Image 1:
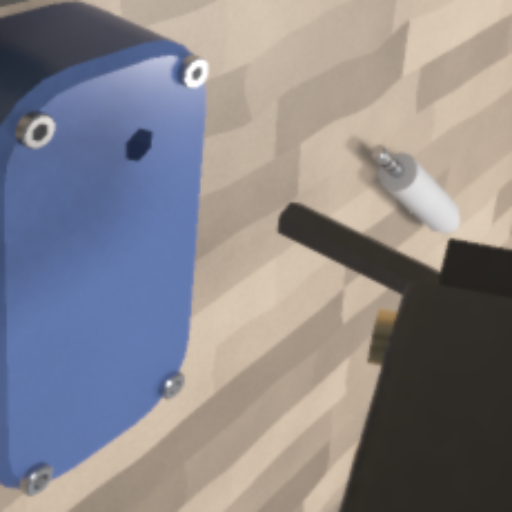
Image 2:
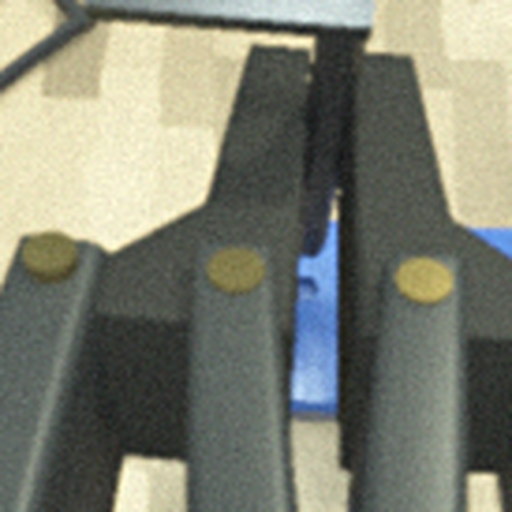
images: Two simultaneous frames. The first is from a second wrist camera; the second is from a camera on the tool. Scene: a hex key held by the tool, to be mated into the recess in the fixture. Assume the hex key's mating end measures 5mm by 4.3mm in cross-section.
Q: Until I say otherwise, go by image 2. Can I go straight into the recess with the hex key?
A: Yes. It's lined up and straight, so slide it straight in.
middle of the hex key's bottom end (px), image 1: (287, 217)
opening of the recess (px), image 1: (139, 144)
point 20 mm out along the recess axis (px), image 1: (254, 201)
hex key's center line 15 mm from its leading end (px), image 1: (382, 264)
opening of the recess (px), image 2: (305, 288)
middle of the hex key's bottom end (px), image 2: (310, 244)
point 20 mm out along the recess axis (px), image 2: (309, 255)
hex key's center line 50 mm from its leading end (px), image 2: (332, 93)
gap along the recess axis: 25.5 mm
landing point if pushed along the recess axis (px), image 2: (304, 288)
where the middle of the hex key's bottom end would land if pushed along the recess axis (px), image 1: (139, 144)
